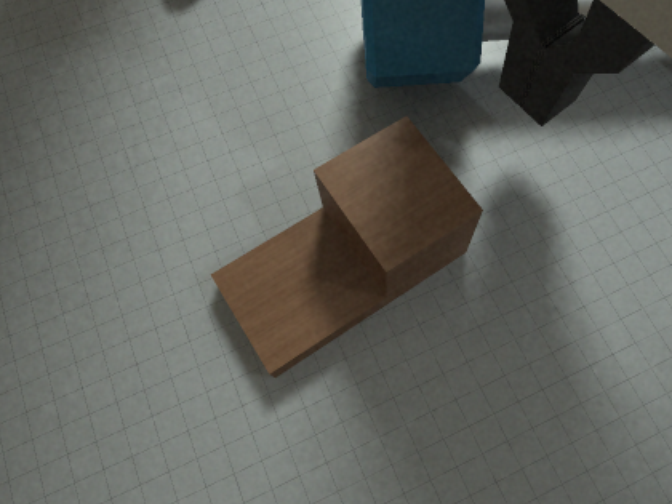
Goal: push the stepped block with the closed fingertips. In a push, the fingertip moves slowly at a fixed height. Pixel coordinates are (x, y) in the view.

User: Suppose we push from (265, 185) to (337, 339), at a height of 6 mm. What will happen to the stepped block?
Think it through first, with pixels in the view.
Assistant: In the view, it goes mostly down.
The center of mass is at (371, 234). Projected to the push's height, it's at (371, 243).
The push's line passes left of the center of mass.
Pushing down, left of the center of mass, turns it counterclockwise.
Answer: It slides, and turns counterclockwise by about 60° (seen from above).
